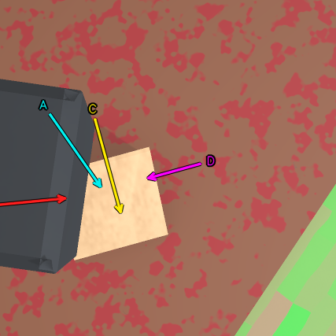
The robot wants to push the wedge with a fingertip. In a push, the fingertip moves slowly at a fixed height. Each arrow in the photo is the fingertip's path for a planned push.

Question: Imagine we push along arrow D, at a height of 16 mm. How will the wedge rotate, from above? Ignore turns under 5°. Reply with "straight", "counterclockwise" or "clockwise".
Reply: straight
